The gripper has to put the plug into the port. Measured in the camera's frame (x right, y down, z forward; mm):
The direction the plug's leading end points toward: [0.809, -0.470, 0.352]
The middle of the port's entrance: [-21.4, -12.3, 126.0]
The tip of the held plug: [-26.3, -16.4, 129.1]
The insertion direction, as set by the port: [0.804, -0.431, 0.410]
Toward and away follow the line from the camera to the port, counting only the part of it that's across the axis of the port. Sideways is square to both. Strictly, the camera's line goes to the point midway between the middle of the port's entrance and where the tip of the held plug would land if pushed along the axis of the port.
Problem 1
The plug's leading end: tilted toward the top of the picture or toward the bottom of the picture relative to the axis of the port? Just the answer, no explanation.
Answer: up

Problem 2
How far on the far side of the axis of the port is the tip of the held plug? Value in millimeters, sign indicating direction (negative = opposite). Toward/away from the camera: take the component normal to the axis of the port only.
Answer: 4.9

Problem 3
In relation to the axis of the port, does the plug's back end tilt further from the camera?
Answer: yes

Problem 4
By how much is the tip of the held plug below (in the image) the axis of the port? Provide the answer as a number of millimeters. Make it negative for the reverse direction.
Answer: -5.1
